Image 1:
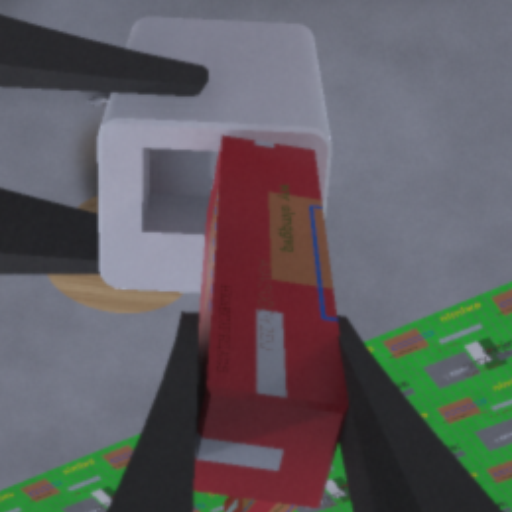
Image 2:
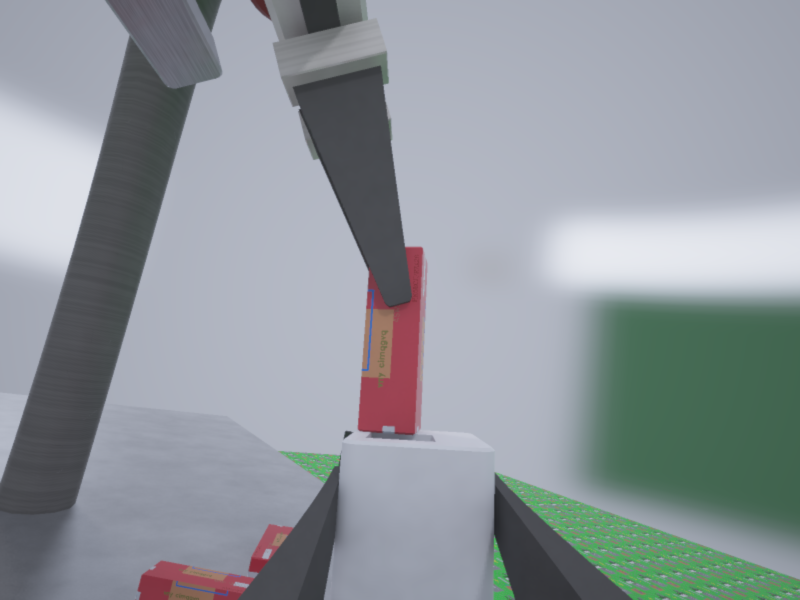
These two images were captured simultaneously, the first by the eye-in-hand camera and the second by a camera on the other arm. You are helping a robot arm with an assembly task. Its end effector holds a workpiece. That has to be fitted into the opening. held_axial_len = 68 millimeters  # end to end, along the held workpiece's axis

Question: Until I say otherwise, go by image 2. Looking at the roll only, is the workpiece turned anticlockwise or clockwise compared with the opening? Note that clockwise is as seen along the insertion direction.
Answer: clockwise

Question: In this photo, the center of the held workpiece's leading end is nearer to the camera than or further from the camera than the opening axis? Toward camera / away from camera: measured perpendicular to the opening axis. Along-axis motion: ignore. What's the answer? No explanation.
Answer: further

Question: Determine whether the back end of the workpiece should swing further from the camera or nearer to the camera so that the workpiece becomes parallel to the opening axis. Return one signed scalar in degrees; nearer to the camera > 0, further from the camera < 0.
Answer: 0

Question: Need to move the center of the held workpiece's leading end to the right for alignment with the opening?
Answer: yes

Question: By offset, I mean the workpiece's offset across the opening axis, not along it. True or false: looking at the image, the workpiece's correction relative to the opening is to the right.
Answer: True

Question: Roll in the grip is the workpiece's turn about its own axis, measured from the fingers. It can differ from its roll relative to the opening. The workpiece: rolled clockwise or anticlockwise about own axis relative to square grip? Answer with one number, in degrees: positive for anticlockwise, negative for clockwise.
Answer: -7

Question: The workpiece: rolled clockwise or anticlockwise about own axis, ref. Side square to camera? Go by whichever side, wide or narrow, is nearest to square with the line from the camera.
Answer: clockwise
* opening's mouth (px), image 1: [191, 193]
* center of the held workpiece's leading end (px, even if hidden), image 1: [260, 180]
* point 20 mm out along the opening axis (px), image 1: [185, 252]
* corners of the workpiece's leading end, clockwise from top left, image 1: [224, 136], [310, 150], [293, 222], [210, 209]
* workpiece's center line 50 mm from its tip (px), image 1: [263, 355]
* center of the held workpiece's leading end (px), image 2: [390, 431]
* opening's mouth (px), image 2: [401, 436]
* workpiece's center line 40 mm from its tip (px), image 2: [396, 324]
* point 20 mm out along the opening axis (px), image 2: [404, 375]
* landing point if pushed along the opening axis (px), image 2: [390, 431]
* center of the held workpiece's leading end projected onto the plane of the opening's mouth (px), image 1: [260, 179]

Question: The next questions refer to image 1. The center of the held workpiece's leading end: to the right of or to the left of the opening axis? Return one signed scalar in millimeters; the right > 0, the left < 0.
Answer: 15

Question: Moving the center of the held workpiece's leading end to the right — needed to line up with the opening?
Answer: no
